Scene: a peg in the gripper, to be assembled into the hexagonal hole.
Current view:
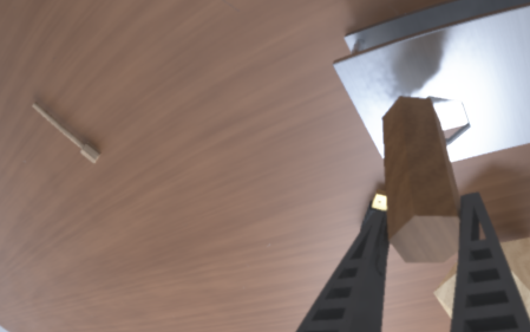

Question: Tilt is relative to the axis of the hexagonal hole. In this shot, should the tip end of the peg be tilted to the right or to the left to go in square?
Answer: It should be tilted to the right.
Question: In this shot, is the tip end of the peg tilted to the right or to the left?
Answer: It's tilted to the left.
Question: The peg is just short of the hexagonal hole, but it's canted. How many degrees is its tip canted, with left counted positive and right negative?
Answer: +7°
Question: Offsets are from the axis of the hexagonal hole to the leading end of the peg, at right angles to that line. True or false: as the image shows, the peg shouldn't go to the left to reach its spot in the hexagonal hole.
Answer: True
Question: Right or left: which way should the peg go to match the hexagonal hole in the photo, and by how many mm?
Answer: Right, 10.9 mm
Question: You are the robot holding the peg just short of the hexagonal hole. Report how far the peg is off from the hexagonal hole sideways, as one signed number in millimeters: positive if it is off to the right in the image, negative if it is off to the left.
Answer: -10.9 mm
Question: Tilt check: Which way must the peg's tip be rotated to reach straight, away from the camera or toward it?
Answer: The tip must be rotated 2° toward the camera.
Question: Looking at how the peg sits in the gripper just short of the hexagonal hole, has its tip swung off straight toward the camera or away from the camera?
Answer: Its tip has swung 2° away from the camera.
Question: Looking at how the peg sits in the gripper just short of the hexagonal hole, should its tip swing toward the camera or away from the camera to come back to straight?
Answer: Its tip should swing 2° toward the camera.
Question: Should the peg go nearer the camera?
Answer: No
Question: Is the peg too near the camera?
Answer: Yes
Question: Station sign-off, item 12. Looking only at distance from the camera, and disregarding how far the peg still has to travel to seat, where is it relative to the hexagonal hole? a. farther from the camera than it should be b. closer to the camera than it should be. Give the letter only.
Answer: b
